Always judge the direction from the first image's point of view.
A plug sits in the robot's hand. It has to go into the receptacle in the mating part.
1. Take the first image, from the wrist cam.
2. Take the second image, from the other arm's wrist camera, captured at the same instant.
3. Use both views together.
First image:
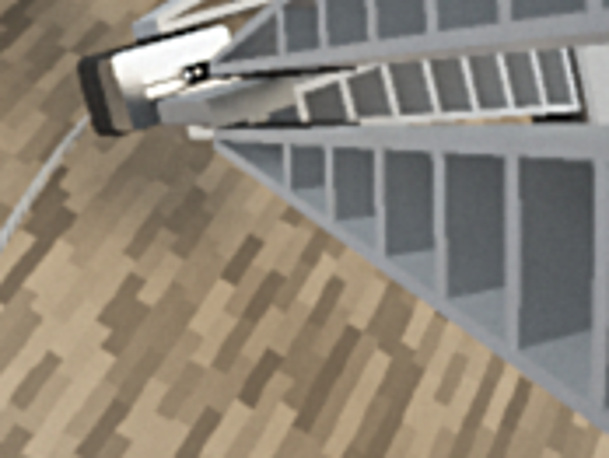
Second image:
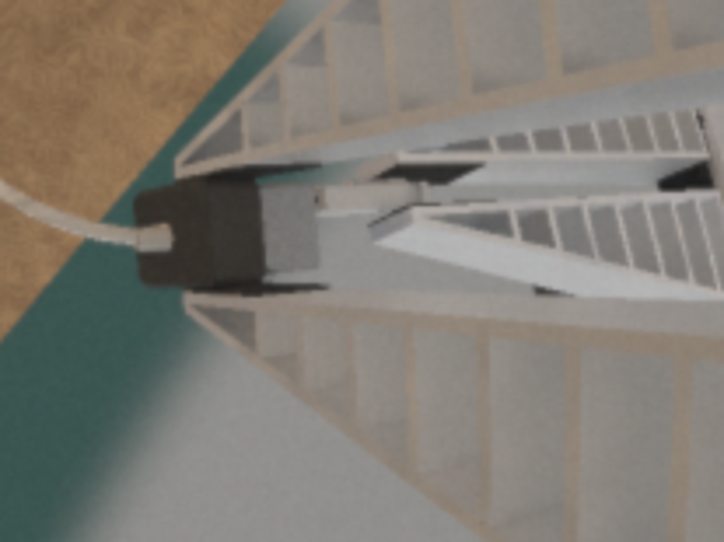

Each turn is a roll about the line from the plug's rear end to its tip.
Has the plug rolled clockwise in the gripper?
No
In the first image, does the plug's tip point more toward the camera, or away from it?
Away
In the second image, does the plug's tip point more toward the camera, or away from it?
Toward
